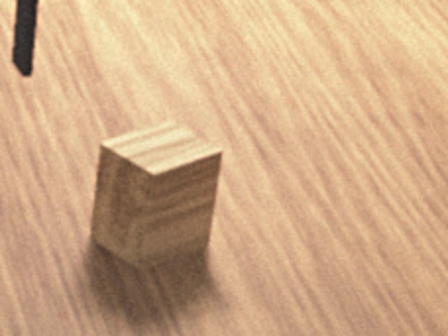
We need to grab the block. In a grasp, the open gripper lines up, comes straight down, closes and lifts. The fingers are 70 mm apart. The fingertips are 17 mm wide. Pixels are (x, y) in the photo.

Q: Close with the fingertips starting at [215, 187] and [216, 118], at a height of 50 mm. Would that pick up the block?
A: No.
